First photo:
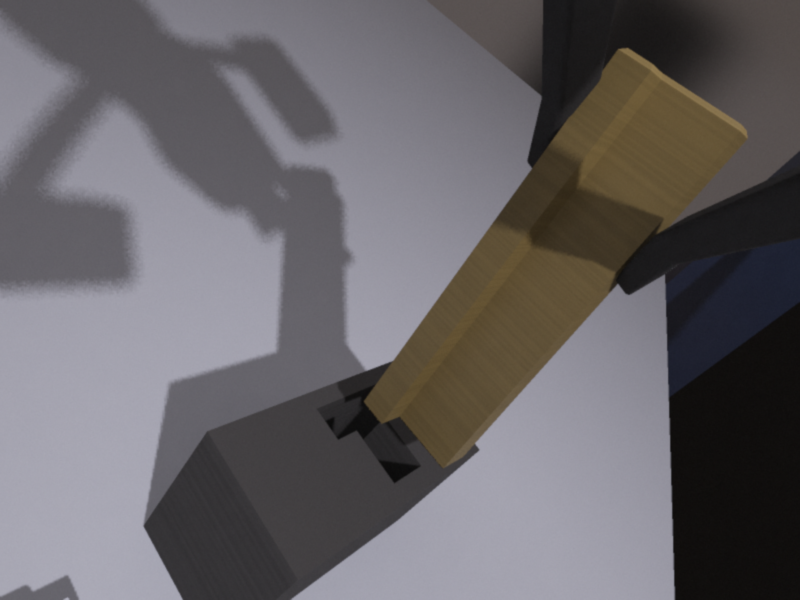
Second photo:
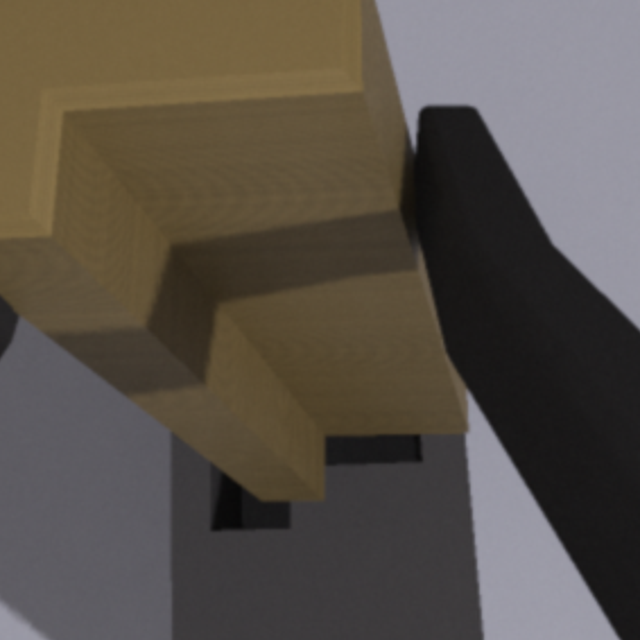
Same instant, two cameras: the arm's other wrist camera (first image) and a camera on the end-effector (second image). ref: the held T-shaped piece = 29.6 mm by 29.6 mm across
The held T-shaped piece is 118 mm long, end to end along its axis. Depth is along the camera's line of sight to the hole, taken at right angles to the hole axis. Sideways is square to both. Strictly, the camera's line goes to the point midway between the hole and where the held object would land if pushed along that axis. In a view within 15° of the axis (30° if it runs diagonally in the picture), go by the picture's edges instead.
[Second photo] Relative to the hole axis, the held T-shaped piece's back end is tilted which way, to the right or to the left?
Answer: Left
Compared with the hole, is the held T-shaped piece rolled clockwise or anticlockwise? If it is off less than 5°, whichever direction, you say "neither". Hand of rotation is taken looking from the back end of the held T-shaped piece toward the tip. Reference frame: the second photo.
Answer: neither
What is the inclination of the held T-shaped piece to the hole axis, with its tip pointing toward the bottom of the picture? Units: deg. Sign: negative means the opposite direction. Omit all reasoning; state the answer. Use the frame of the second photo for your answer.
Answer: 2.9
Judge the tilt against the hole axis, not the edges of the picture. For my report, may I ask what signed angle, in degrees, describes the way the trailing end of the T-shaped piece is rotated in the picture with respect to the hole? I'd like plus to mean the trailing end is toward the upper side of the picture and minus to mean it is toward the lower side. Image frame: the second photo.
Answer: +2.9°
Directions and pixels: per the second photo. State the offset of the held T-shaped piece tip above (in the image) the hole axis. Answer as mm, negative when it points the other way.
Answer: 0.4
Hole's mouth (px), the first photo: x=378, y=433
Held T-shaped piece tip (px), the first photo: x=420, y=428
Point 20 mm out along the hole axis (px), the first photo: x=411, y=399
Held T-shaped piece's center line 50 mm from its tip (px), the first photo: x=513, y=313
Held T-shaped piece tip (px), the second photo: x=364, y=395
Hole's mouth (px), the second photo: x=313, y=416
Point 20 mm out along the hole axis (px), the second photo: x=305, y=394
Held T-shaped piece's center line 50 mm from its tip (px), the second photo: x=308, y=299
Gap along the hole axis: 15.6 mm
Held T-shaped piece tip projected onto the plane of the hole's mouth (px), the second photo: x=367, y=412
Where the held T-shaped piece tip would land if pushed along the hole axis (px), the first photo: x=394, y=453
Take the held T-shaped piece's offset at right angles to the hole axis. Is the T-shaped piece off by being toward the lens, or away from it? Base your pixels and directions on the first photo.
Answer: Toward the lens, 1.4 mm.
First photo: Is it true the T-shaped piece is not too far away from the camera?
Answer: Yes
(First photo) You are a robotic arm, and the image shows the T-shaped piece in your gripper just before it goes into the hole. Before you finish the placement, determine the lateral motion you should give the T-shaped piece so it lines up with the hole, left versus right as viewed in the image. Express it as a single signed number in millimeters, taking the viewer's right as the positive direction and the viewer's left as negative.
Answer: -8.3 mm
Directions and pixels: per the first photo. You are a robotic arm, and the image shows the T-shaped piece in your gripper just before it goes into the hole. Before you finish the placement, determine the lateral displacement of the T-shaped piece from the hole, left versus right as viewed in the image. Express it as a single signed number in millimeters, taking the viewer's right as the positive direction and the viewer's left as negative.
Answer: +8.3 mm
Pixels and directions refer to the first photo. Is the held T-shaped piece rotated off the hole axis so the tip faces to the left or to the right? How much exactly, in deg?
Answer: Right, 5.2°
